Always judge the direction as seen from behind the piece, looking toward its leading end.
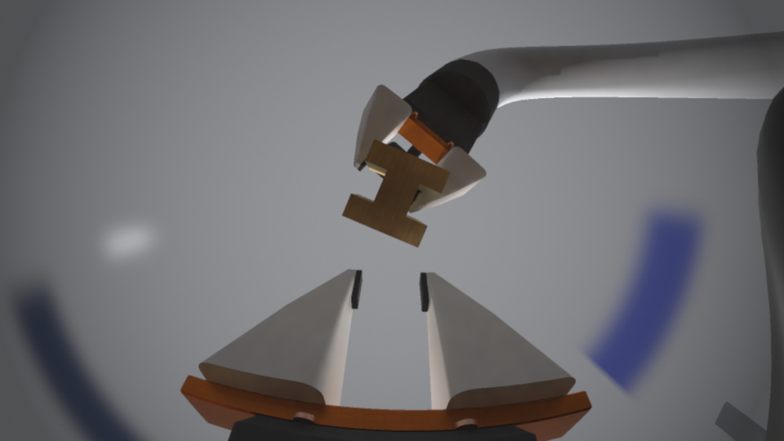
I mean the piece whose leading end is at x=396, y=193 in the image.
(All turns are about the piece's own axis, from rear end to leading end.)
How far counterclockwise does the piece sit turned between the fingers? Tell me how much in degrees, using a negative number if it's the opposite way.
-16.6
